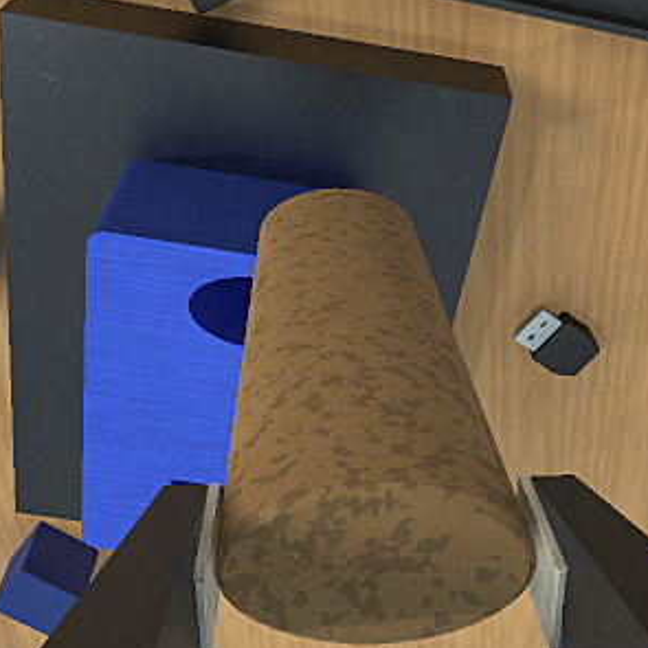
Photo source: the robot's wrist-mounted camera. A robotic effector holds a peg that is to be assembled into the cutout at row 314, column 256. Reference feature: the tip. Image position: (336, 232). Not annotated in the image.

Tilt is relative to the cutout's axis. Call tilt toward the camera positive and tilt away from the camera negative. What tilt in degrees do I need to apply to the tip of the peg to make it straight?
+11°

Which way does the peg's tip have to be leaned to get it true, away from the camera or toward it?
Toward

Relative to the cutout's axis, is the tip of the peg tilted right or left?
left

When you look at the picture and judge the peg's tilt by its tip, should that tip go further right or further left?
The tip should go further right.

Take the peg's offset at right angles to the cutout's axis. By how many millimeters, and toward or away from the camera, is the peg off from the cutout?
31.6 mm toward the camera.

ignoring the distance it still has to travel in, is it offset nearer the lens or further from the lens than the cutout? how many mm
nearer the lens, 31.6 mm

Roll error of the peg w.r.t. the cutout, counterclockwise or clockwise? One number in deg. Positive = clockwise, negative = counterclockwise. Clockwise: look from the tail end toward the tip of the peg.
-10

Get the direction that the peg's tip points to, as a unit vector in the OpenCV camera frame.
[-0.03, -0.42, 0.91]

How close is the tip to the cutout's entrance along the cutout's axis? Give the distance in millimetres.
11.9 mm

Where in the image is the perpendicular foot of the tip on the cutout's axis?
(252, 339)

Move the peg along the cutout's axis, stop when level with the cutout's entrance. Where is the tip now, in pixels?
(338, 210)

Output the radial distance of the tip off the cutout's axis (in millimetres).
35.6 mm
